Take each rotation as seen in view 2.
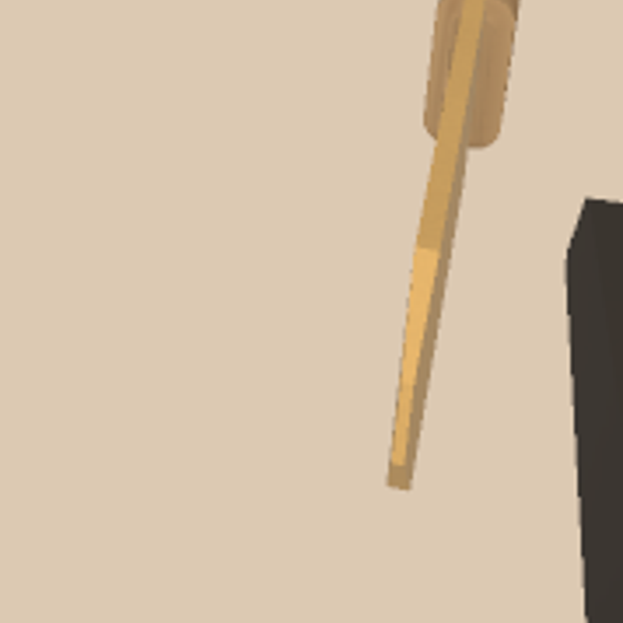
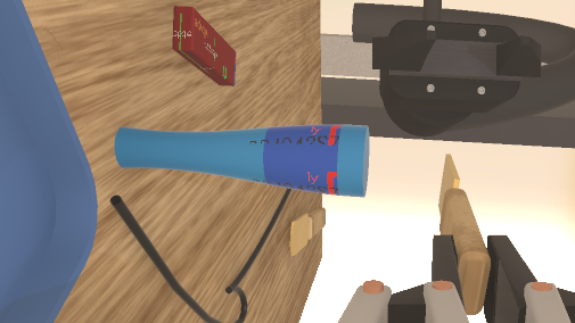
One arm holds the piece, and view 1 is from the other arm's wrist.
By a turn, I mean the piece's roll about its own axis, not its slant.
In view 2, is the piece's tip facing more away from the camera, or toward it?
away

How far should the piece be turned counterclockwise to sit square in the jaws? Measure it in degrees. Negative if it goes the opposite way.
7
